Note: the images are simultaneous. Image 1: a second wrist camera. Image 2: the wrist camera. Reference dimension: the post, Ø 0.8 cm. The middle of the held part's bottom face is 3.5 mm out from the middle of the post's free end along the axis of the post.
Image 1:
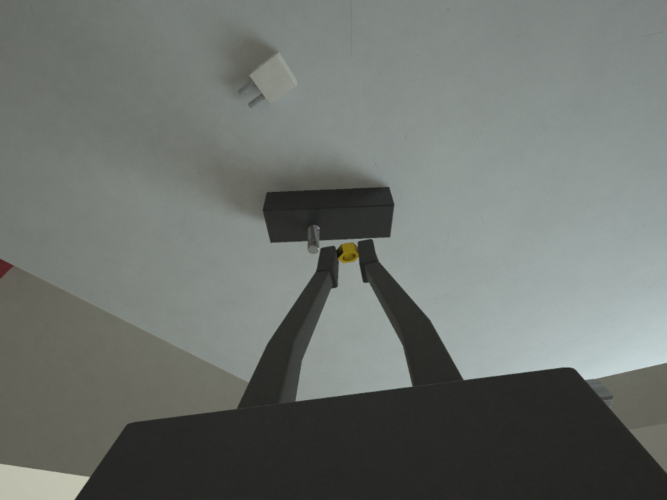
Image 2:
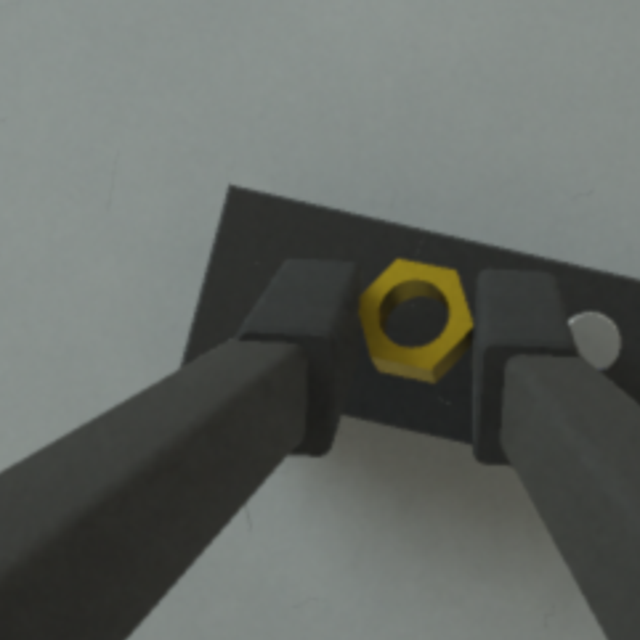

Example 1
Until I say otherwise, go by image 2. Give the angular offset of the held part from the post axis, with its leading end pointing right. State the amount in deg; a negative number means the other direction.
5.1
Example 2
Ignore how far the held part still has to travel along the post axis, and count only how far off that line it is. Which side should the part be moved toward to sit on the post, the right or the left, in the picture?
right
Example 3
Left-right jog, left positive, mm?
-22.2 mm
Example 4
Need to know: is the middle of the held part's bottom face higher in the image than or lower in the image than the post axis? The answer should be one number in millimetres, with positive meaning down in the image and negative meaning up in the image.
-1.5
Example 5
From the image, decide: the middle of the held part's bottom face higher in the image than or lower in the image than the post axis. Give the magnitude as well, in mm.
Higher, 1.5 mm
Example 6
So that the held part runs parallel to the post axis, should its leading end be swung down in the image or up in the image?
Up
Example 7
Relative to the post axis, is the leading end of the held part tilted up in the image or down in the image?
Down
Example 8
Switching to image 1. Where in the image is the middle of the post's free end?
(313, 250)
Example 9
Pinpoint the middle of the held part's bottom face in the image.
(346, 248)
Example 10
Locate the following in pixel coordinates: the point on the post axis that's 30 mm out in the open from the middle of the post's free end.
(312, 285)
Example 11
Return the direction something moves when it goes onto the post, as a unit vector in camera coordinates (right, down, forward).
[-0.05, -0.69, 0.72]
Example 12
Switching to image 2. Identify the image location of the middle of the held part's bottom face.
(420, 329)
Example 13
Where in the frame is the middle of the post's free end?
(591, 342)
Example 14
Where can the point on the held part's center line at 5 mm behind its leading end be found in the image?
(415, 317)
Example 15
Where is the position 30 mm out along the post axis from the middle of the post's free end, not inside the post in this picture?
(626, 334)
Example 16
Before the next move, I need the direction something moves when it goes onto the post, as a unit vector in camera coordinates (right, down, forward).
[-0.04, 0.14, 0.99]
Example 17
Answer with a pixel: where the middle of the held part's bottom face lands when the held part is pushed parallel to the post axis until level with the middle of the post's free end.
(420, 330)
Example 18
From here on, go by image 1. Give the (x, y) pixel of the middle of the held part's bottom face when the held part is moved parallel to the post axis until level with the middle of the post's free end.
(346, 244)
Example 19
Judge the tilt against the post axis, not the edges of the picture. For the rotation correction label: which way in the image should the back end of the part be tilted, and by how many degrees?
Left, 8.3°
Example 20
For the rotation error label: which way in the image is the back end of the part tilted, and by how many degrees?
Right, 8.3°
